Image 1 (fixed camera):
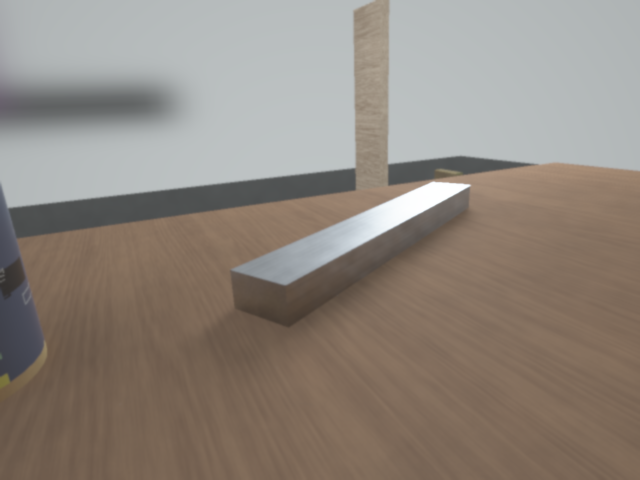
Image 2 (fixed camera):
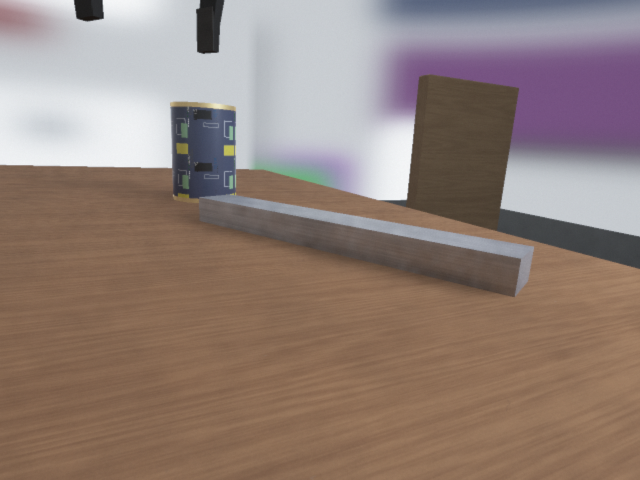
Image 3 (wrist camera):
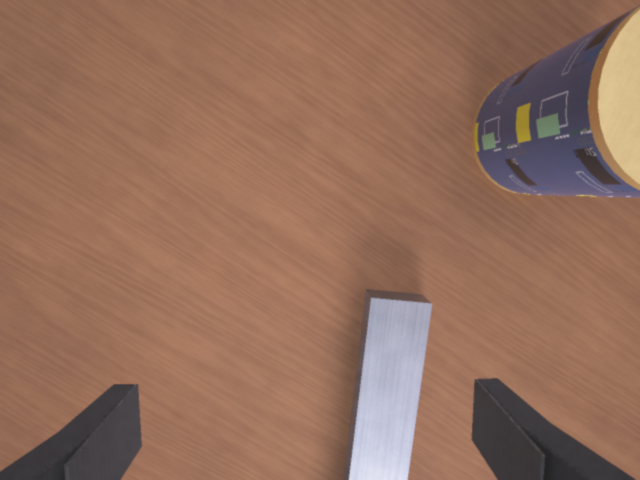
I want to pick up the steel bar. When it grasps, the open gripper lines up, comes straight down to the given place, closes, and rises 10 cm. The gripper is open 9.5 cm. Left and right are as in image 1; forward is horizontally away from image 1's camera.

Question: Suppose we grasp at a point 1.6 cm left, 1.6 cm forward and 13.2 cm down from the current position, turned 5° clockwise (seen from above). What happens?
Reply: A finger hits the steel bar on the way in.
